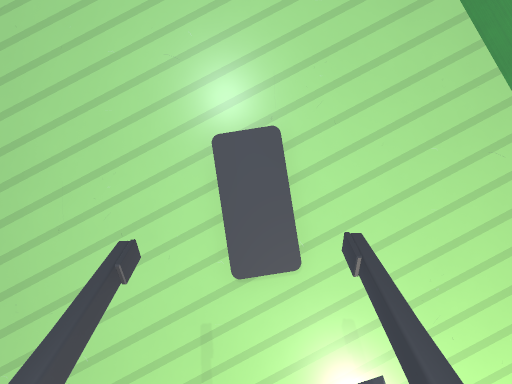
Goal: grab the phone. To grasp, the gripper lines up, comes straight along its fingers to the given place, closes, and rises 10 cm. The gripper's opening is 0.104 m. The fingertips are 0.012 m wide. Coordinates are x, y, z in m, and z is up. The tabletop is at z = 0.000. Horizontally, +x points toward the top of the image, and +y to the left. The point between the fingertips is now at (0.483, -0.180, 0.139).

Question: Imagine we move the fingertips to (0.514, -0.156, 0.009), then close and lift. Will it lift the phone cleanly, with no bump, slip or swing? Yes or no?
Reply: No
